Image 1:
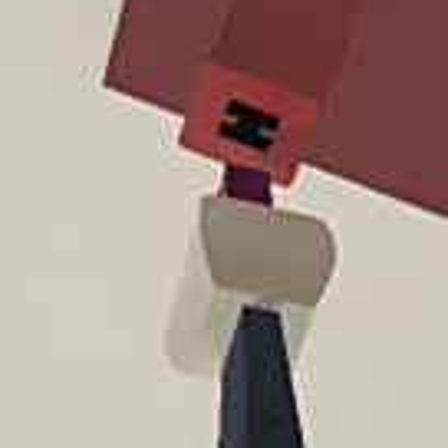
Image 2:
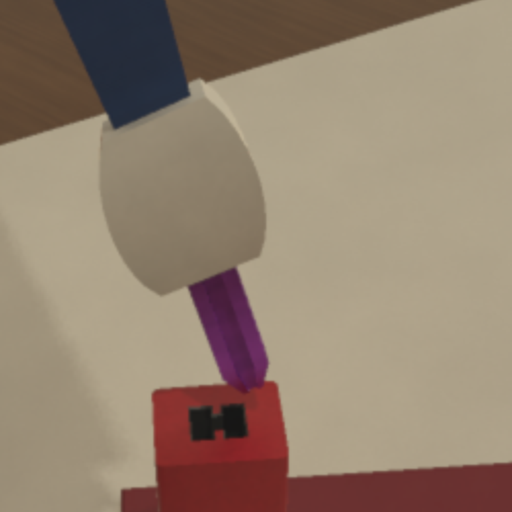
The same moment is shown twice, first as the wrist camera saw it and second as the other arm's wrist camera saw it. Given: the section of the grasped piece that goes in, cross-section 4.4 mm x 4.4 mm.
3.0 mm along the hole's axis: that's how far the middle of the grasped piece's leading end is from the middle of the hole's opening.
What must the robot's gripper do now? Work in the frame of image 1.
Tilt the grasped piece's back end 12° to the left and 18° away from the viewer, pivoting on its tip. Turn it 3° clockwise, as seen from its back end. Move the grasped piece 0.9 mm to the left and 3.3 mm toward the viewer. Then push it straight in.
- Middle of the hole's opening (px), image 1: [248, 126]
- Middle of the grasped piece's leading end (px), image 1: [240, 173]
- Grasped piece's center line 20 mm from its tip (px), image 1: [247, 296]
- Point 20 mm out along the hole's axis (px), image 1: [190, 279]
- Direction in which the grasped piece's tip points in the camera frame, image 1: [0.03, -0.47, 0.88]
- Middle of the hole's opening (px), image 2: [217, 421]
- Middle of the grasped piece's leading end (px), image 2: [252, 386]
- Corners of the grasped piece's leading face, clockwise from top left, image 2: [242, 386], [261, 379], [263, 387], [243, 394]
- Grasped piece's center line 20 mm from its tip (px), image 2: [177, 179]
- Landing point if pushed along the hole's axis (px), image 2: [252, 413]
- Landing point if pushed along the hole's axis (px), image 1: [248, 152]
